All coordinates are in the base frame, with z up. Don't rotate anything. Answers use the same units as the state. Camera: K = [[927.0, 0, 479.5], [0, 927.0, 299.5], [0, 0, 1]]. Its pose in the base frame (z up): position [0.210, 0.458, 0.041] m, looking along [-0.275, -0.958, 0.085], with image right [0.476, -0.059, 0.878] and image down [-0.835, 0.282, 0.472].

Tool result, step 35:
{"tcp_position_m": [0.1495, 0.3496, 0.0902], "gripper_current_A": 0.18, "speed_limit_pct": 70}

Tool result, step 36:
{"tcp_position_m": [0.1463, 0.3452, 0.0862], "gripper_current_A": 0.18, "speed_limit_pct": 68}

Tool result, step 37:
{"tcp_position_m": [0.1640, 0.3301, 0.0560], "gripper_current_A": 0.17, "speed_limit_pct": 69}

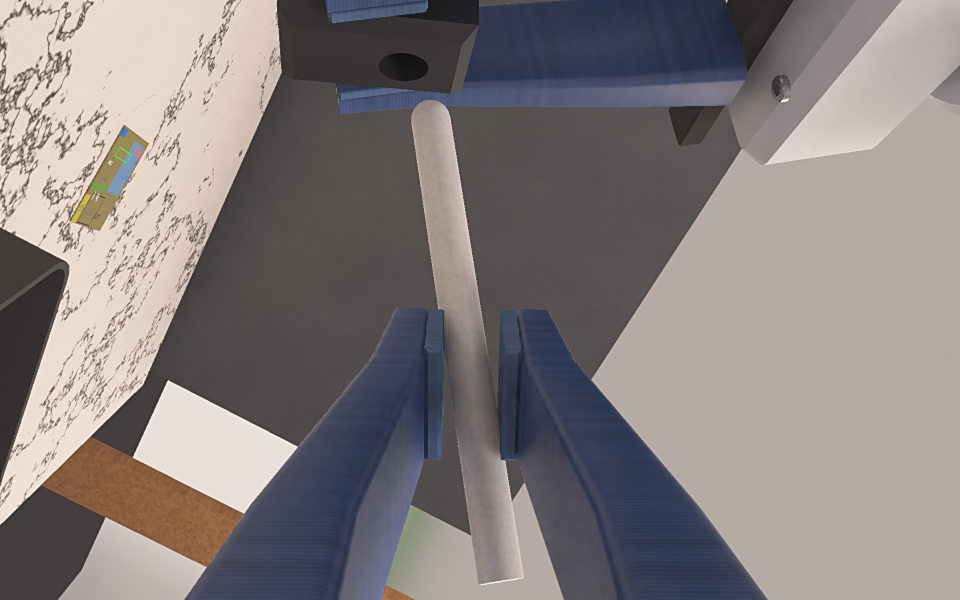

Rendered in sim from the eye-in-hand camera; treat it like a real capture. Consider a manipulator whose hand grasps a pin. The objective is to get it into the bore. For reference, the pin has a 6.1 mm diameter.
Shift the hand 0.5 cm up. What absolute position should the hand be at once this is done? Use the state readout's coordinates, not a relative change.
[0.1640, 0.3301, 0.0610]
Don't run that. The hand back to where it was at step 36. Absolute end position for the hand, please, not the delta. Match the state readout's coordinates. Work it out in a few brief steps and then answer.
Now at [0.1640, 0.3301, 0.0560]
Move by [-0.0177, 0.0151, 0.0302]
x: 0.1640 - 0.0177 = 0.1463
y: 0.3301 + 0.0151 = 0.3452
z: 0.0560 + 0.0302 = 0.0862
=> [0.1463, 0.3452, 0.0862]
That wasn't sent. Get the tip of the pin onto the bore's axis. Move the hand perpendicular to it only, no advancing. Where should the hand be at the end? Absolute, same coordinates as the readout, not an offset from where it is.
[0.1626, 0.3310, 0.0522]
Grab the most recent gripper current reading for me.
0.17 A
